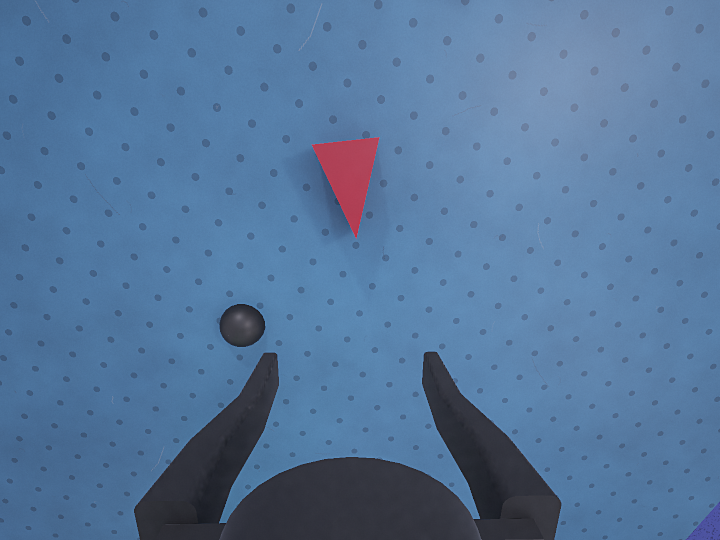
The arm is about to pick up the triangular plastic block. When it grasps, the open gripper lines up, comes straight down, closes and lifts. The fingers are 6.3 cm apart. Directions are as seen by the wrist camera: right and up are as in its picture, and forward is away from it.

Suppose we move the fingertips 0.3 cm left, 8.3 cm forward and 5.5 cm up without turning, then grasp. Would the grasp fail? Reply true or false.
true

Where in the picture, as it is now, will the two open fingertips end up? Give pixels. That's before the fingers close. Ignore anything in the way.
(302, 253) and (397, 253)

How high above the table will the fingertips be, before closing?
0.9 cm

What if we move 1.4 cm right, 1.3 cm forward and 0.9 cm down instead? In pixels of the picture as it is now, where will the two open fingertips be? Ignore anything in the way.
(315, 382) and (448, 381)

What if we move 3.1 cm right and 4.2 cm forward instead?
(351, 349) and (465, 348)

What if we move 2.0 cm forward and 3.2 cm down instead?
(287, 423) and (415, 422)

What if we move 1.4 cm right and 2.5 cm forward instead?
(318, 356) and (443, 355)
